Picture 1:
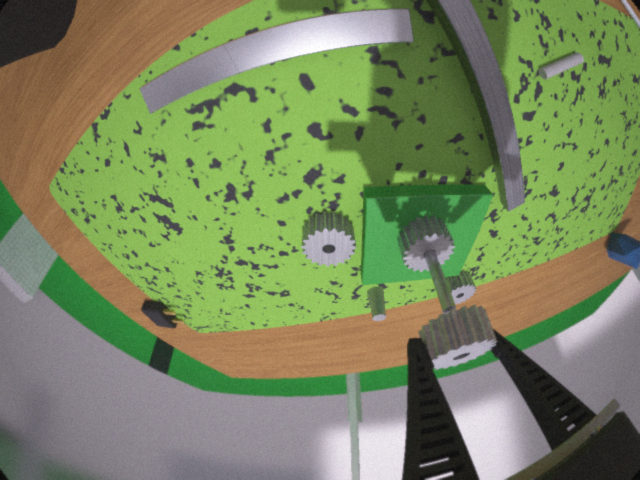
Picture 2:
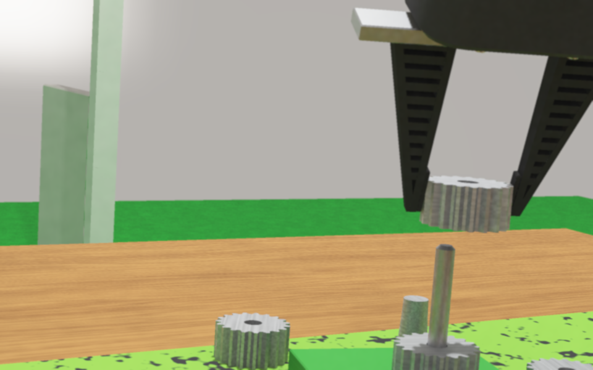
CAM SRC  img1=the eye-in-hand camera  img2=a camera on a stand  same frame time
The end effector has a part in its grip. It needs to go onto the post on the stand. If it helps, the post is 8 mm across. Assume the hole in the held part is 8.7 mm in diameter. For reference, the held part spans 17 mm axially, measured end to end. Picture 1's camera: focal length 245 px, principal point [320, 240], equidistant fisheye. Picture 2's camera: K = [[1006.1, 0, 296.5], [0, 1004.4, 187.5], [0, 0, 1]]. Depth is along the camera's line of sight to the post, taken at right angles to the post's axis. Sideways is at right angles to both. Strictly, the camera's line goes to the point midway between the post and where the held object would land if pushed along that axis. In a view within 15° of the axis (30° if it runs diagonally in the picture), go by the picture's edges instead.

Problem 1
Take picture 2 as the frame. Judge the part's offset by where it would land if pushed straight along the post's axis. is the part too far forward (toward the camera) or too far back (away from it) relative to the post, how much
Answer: too far forward, 4 mm

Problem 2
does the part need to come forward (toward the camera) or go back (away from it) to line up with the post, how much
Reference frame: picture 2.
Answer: back, 4 mm

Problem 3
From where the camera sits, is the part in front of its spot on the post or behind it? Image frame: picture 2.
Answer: in front

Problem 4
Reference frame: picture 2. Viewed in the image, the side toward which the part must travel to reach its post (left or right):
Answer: Left
